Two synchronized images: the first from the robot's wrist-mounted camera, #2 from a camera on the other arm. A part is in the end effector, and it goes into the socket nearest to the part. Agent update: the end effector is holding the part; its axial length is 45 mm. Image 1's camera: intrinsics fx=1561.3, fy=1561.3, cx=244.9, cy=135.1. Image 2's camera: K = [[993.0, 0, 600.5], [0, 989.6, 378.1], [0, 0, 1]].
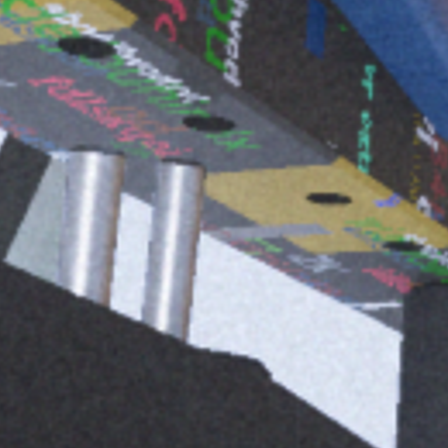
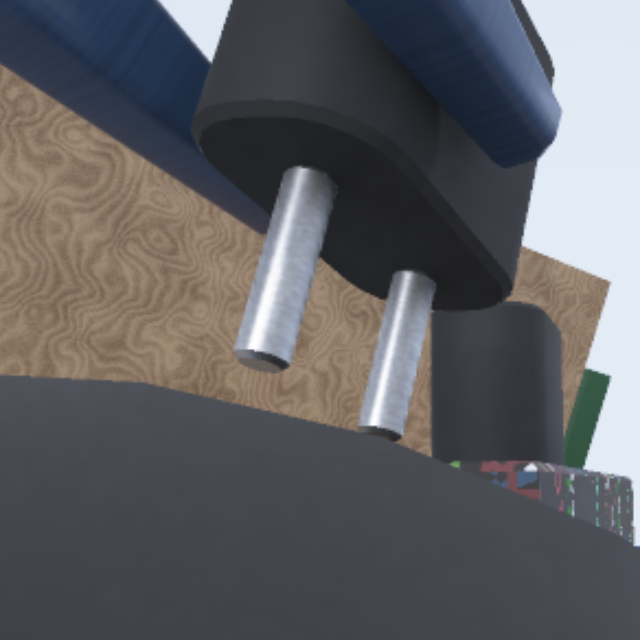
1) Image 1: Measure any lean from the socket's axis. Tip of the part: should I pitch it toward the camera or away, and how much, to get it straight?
Away, 16°
